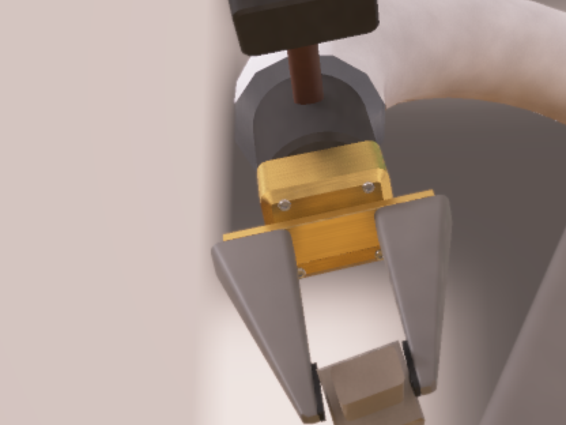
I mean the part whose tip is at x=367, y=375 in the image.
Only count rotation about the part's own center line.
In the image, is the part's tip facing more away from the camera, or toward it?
Toward

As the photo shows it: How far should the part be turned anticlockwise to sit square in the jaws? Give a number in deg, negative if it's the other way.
-6

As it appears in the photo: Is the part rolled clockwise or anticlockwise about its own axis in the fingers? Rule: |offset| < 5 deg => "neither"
Anticlockwise
